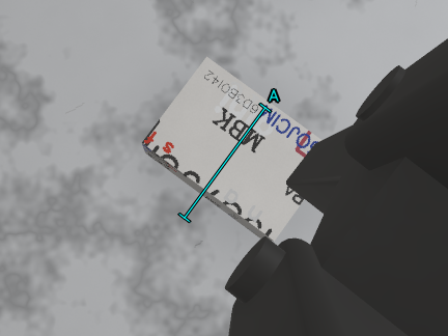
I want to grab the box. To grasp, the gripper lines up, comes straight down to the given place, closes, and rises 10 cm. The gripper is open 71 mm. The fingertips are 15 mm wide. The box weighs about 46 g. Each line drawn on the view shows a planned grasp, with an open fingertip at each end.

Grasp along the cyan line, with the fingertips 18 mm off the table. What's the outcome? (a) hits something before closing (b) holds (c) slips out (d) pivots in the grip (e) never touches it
b
